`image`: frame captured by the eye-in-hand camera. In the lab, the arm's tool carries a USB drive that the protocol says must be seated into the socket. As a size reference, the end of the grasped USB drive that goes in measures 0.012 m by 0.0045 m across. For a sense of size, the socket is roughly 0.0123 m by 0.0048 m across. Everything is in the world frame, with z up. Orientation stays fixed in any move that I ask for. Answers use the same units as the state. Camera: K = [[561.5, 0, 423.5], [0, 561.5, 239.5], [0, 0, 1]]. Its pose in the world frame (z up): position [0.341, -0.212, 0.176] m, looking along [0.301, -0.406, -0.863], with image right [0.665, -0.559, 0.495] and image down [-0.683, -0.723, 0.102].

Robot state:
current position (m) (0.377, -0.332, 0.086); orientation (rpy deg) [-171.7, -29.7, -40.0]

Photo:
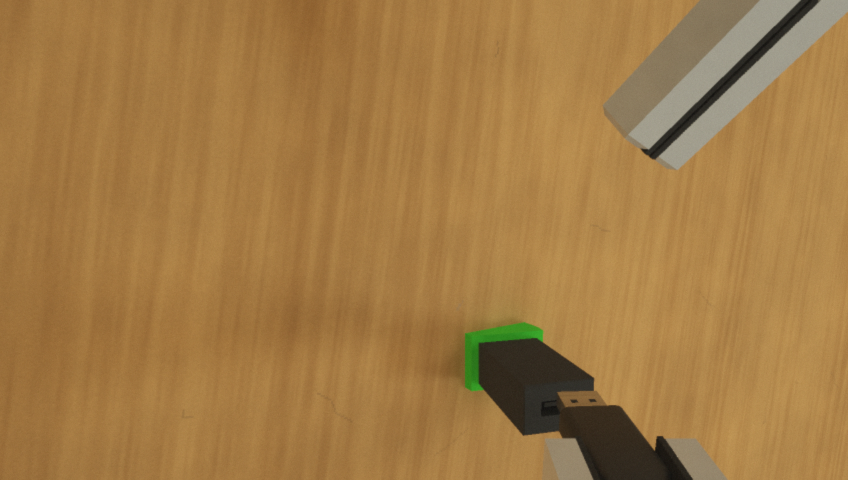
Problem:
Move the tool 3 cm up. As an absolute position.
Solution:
(0.377, -0.332, 0.116)

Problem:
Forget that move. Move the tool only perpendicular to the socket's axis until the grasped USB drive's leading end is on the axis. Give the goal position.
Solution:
(0.372, -0.337, 0.086)
